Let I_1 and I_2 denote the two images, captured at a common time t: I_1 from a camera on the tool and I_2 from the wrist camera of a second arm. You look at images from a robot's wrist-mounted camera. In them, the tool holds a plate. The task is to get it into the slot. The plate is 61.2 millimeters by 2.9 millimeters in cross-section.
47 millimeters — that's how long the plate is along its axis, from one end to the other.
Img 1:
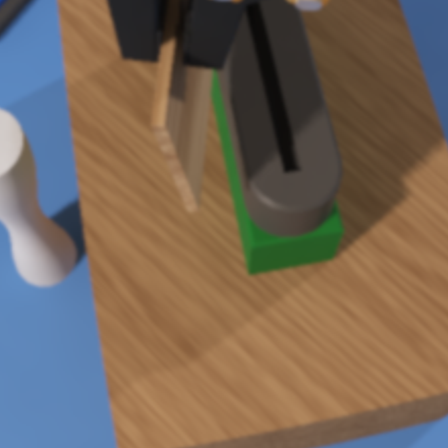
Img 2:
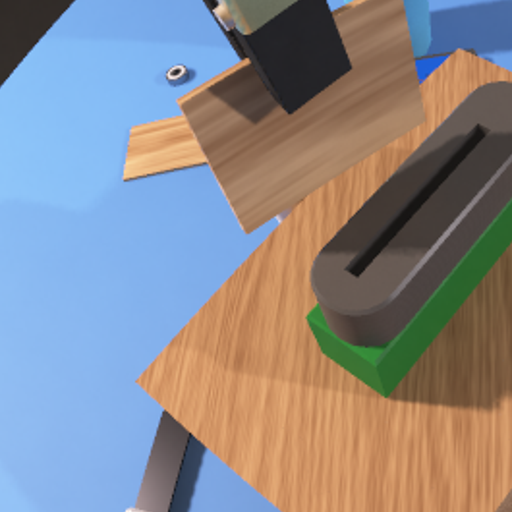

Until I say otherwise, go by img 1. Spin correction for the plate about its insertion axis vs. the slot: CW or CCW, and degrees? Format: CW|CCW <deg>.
CCW 15
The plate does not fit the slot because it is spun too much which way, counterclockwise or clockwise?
clockwise
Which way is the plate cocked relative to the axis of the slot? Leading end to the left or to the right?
right
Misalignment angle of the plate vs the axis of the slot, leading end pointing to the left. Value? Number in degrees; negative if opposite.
-8
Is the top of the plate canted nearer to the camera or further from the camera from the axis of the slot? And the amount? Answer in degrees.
0 degrees
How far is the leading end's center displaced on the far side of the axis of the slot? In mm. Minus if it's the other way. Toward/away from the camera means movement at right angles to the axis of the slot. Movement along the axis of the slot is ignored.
-16
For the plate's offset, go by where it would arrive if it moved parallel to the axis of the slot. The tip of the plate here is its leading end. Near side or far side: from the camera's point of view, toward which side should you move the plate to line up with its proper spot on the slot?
Far side
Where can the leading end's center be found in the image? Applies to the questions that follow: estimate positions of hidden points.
x=204, y=104
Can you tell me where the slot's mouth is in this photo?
x=268, y=71
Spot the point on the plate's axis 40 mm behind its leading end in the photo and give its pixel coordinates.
x=179, y=18
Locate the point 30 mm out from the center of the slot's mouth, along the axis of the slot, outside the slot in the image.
x=274, y=10
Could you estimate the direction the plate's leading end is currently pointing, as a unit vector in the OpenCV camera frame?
[0.09, 0.44, 0.89]
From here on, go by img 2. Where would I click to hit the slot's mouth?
x=421, y=194
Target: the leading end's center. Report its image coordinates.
x=337, y=172
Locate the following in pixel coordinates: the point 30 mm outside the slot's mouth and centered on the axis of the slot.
x=414, y=122
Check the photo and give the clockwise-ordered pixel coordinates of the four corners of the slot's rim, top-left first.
x=477, y=123, x=490, y=130, x=357, y=278, x=343, y=269
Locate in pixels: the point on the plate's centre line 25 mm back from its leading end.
x=314, y=104
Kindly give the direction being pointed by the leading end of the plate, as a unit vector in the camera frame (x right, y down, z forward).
[0.16, 0.55, 0.82]
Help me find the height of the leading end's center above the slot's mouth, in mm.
8 mm
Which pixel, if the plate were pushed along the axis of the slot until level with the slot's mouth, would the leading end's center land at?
x=341, y=190
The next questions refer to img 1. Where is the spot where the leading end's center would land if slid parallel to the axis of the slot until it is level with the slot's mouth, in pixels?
x=204, y=118
